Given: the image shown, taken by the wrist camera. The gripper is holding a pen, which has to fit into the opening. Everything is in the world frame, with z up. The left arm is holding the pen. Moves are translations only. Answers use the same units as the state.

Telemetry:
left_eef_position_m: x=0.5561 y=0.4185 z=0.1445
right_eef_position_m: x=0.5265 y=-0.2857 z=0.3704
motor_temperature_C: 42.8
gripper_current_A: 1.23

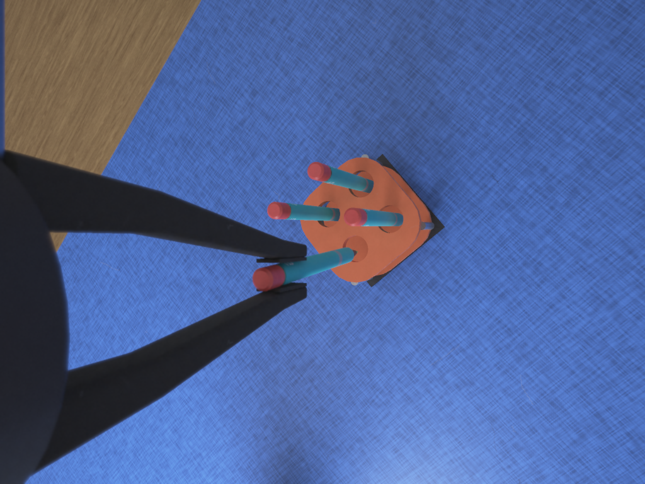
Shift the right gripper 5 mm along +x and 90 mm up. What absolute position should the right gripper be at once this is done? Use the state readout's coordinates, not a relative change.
x=0.5315 y=-0.2857 z=0.4604
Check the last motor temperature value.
42.8 C
